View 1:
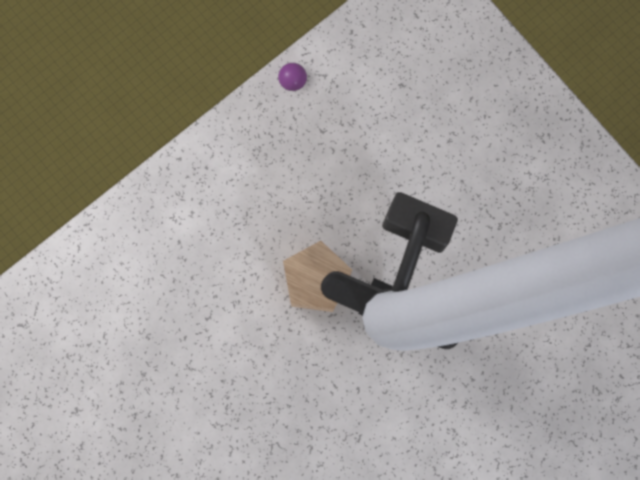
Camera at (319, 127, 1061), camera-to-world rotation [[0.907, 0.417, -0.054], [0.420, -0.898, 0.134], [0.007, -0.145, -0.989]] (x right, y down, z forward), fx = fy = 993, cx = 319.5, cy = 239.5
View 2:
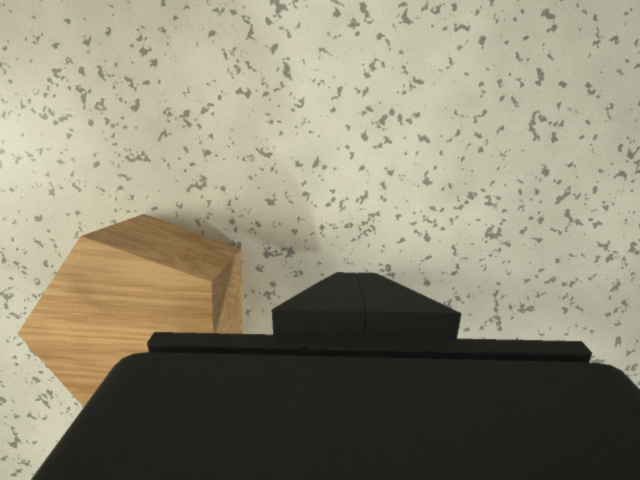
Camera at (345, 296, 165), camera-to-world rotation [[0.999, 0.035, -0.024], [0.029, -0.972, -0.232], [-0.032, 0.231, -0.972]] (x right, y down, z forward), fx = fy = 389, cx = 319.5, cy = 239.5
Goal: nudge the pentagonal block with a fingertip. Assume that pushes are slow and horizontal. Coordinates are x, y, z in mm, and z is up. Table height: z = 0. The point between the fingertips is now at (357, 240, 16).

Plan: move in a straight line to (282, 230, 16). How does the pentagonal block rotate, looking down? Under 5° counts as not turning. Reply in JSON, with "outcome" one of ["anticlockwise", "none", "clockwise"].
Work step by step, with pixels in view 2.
The push goes from (355, 289) to (173, 306).
In view 2, it goes mostly left.
The center of mass is at (153, 313). Projected to the push's height, it's at (159, 307).
The push's line passes through the center of mass.
Pushing left, through the center of mass, slides it with almost no turn.
Answer: {"outcome": "none"}
